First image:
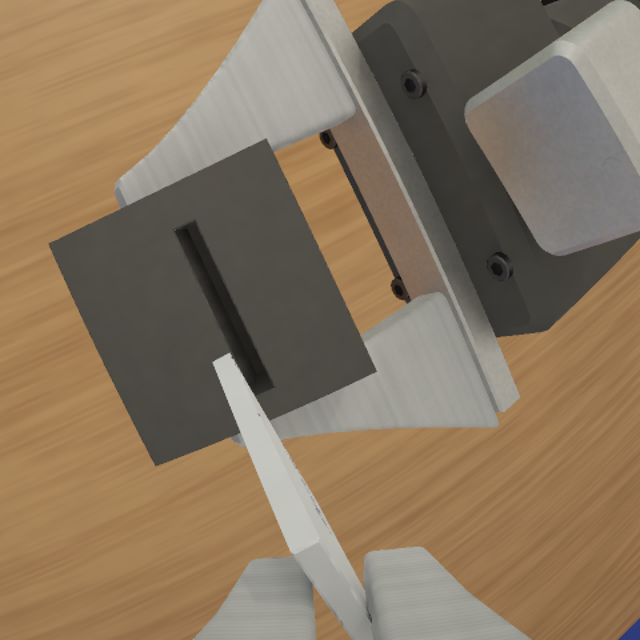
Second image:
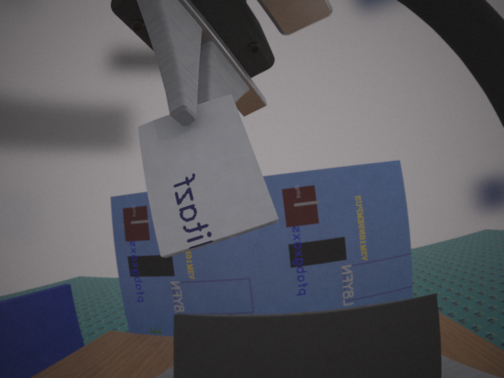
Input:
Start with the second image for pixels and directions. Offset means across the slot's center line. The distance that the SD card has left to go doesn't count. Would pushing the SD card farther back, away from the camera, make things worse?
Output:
Yes
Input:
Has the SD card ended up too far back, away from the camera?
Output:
Yes
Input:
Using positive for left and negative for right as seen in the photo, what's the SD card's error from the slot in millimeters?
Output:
+14 mm
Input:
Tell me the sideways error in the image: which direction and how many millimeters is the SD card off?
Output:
Left, 14 mm
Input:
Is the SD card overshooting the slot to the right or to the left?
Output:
left
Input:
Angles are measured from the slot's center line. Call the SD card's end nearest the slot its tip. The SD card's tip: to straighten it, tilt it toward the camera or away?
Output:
Toward, by 7°.
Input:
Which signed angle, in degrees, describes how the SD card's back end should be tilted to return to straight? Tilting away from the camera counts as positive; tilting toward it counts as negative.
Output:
+7°
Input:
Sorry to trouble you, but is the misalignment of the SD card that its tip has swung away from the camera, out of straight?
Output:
Yes
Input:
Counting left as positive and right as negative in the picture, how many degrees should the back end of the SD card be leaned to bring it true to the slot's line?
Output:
-17°
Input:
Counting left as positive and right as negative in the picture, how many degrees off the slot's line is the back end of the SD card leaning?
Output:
17°
